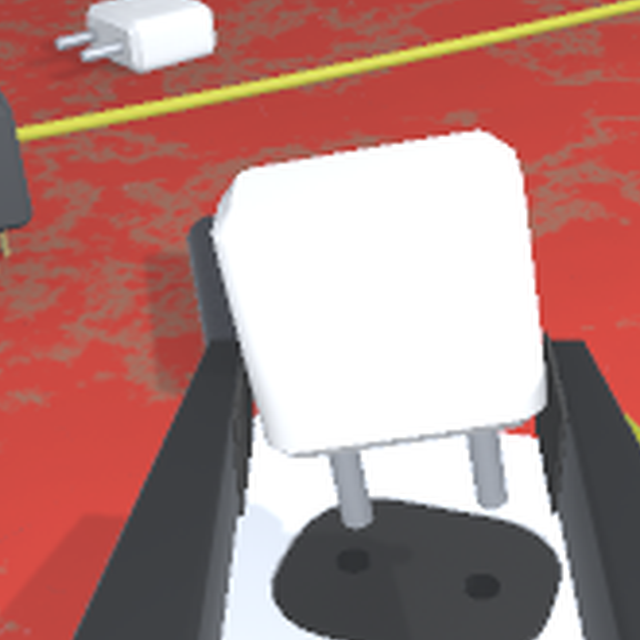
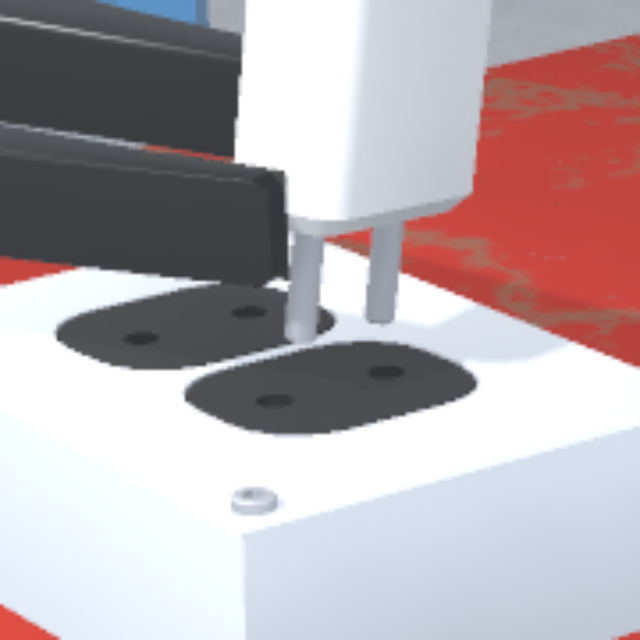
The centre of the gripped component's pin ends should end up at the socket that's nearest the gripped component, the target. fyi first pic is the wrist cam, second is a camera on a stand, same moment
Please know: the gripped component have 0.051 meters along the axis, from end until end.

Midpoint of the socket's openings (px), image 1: (416, 573)
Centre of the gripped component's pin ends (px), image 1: (425, 512)
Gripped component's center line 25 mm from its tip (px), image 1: (396, 359)
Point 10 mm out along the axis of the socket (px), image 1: (415, 518)
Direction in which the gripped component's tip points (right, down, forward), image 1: [0.17, 0.83, 0.52]
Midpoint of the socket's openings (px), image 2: (331, 386)
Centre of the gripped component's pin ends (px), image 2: (339, 331)
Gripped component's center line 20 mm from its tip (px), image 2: (353, 187)
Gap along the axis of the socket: 9 mm
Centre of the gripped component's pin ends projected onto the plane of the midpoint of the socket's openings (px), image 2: (340, 392)
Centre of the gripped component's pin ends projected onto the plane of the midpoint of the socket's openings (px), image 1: (426, 560)

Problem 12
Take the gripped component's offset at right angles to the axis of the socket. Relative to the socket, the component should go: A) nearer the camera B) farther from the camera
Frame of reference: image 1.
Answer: A

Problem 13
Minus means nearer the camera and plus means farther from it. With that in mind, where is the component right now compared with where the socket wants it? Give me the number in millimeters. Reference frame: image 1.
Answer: +3 mm

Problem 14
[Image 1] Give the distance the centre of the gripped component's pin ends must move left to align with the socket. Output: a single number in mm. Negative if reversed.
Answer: 1

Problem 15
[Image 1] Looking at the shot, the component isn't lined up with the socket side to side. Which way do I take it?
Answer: Left

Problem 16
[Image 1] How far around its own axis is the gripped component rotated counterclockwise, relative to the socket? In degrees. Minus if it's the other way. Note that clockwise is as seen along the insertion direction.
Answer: 19.3

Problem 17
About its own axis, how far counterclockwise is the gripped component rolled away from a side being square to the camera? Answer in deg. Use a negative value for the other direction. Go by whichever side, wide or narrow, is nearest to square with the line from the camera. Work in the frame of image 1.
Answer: -4.2

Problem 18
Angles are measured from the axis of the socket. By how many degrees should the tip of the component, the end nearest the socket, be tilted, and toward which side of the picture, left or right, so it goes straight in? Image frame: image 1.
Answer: 7.9° to the left

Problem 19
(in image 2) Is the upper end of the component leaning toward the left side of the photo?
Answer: No

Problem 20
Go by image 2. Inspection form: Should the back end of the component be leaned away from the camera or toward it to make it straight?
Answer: The back end should be leaned 5.2° toward the camera.

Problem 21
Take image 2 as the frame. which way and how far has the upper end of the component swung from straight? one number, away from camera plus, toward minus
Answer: +5.2°
